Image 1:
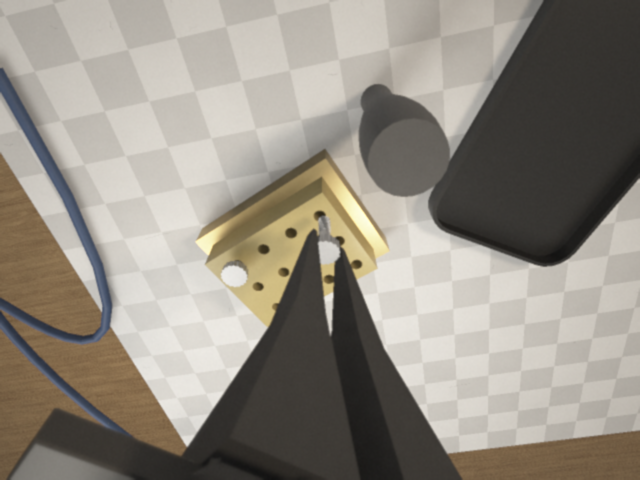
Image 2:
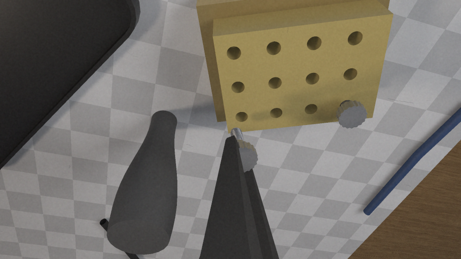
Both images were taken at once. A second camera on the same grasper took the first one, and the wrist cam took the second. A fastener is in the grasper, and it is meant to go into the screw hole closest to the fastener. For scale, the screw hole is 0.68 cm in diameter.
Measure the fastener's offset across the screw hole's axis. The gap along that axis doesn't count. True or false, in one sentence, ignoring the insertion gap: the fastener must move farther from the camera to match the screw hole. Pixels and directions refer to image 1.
True, it must move farther from the camera.
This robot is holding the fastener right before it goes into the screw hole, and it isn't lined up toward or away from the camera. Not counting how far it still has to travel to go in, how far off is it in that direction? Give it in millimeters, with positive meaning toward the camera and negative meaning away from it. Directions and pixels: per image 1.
+3.2 mm
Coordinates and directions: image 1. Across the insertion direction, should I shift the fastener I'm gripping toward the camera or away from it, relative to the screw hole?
I should shift it away from the camera.
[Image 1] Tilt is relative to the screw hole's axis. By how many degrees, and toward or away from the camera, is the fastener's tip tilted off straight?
9 degrees, toward the camera.
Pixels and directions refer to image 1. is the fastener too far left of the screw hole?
no
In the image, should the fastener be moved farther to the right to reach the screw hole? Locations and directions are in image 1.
No
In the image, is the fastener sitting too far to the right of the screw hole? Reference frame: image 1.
Yes
